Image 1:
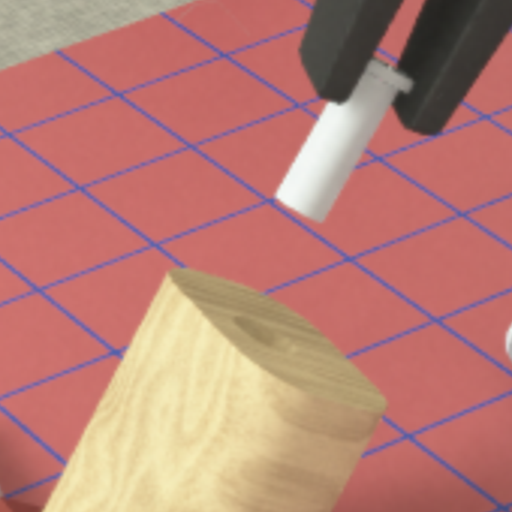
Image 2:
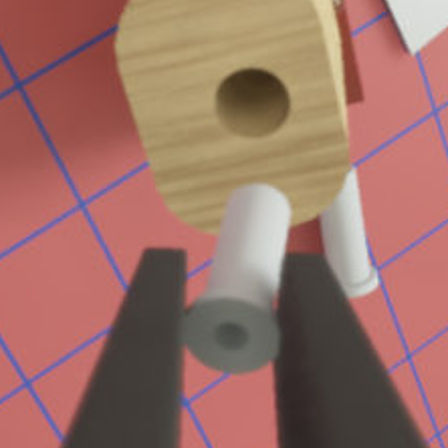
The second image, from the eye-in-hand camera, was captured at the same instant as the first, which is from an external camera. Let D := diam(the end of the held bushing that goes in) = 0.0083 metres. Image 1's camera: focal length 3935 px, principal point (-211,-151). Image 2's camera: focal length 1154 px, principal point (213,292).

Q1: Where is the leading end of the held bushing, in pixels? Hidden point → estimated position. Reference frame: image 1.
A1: (298,208)

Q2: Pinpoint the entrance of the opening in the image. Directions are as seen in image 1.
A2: (264,334)

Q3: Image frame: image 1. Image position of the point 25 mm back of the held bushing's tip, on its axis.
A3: (380,67)

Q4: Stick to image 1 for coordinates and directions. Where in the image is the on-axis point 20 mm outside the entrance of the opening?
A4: (324,221)

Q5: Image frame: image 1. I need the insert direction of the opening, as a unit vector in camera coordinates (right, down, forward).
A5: [-0.43, 0.88, 0.20]

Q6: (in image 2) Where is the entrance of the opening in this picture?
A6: (252,103)

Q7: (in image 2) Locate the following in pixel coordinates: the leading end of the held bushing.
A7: (257,211)

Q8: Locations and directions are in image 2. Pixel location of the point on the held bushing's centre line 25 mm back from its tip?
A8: (232,332)

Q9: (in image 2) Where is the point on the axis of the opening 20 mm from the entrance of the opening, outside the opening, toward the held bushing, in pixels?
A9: (246,165)

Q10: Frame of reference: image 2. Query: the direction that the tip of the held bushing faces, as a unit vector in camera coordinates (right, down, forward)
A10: [0.15, -0.60, 0.79]

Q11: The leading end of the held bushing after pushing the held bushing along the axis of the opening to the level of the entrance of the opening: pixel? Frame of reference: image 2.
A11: (261,151)

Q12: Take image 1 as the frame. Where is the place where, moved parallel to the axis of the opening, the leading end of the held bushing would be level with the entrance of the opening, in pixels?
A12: (244,312)

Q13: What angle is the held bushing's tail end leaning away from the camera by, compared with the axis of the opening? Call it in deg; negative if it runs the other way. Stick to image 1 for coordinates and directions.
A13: 7

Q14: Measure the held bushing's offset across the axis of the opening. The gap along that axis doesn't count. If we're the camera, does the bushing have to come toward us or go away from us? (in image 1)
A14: toward us

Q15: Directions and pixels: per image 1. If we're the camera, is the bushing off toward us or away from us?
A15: away from us

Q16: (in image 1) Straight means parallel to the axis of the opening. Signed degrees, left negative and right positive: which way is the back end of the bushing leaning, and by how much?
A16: +2°

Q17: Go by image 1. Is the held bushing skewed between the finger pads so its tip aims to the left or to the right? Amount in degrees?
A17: left, 8°

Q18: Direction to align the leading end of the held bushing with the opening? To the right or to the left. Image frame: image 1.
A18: right

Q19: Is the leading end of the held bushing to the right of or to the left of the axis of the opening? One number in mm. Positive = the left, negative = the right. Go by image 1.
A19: 4
